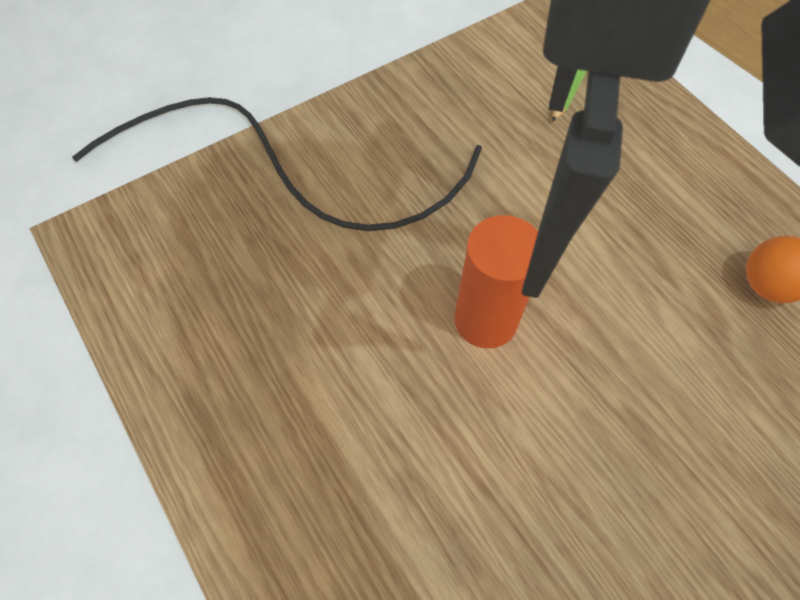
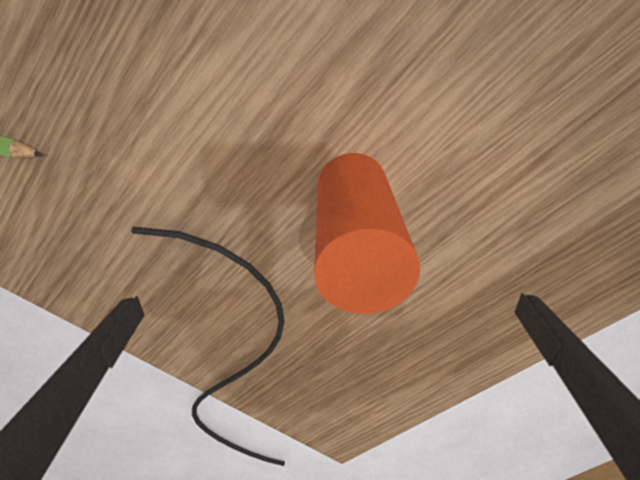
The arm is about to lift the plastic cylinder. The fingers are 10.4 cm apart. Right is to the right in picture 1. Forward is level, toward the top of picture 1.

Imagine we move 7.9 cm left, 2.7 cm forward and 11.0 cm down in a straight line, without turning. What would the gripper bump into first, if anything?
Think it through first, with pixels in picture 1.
Path of the gripper's tip: [543, 193] to [378, 264]
Height above the table: 10.8 cm to -0.2 cm
After 12.5 cm, the body of the gripper hits the plastic cylinder at [534, 256].
Answer: The plastic cylinder
